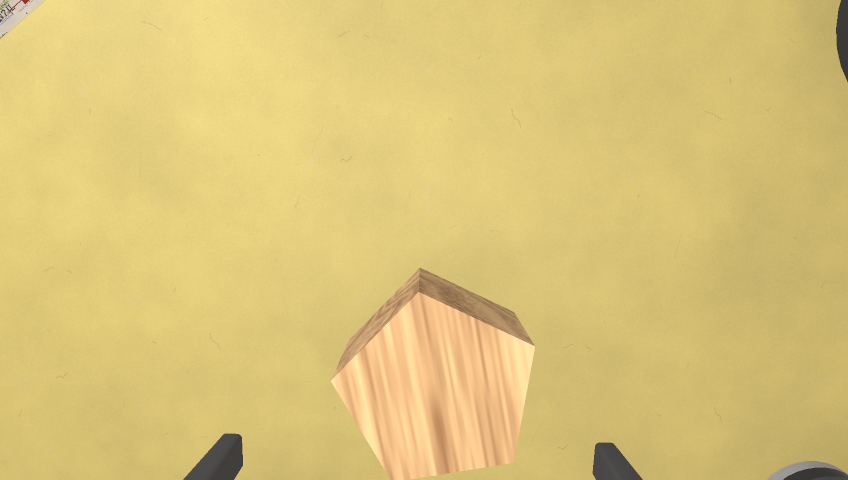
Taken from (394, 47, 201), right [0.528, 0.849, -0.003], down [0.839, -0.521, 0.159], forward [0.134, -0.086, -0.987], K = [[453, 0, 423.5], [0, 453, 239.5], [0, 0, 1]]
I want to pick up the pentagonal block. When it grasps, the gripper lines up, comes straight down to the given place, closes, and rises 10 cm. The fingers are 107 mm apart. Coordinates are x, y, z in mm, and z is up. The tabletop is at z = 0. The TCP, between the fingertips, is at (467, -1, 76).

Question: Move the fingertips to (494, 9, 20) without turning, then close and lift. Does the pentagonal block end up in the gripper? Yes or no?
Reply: Yes
